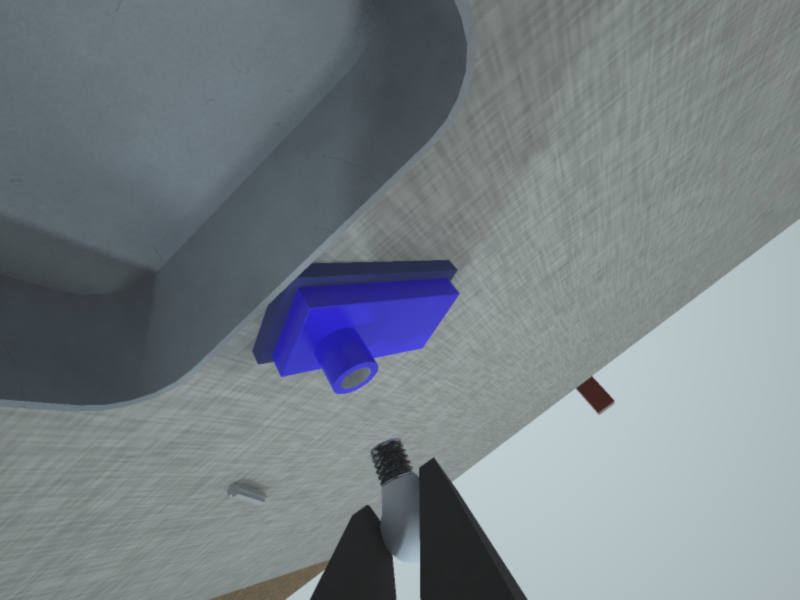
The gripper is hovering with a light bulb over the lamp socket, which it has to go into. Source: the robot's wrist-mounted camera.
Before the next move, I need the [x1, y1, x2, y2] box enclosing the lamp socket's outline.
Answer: [341, 367, 370, 388]
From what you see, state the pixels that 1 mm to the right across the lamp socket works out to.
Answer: 2.3
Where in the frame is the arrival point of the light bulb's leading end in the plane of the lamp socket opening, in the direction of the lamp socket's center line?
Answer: [346, 376]
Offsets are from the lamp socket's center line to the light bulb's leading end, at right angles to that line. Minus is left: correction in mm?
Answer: 3.1 mm
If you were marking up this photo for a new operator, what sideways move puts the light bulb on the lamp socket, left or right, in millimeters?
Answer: Right, 3.1 mm
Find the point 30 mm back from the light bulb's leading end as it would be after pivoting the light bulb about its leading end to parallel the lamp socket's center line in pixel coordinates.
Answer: [426, 520]
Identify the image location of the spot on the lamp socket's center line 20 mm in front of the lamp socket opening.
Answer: [377, 416]
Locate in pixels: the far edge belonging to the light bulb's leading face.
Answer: [387, 449]
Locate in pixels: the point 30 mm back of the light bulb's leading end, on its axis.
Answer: [415, 526]
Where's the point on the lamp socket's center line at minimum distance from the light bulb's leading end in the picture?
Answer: [394, 445]
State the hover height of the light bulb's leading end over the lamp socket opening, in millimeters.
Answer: 33.6 mm
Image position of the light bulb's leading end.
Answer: [385, 445]
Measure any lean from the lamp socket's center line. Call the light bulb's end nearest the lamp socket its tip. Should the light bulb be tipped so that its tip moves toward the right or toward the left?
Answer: Its tip should move toward the left.
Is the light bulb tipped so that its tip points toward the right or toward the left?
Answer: Its tip points toward the right.
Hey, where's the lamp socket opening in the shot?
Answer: [356, 378]
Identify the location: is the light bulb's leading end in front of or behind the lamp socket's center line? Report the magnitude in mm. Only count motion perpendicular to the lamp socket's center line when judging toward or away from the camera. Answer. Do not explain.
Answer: in front, 5.8 mm
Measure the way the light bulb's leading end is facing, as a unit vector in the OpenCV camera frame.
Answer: [-0.37, -0.78, 0.50]
